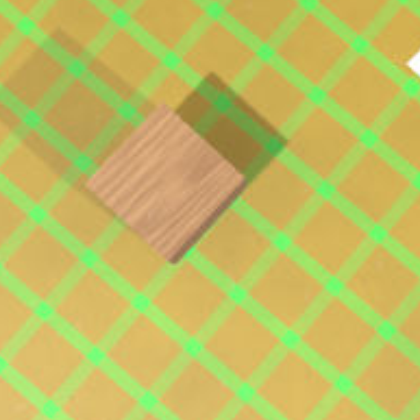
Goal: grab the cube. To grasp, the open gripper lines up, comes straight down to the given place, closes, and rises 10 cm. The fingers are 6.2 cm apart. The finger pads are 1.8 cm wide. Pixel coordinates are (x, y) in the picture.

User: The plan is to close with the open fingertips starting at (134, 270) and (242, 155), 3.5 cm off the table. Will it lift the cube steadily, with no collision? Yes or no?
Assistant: Yes
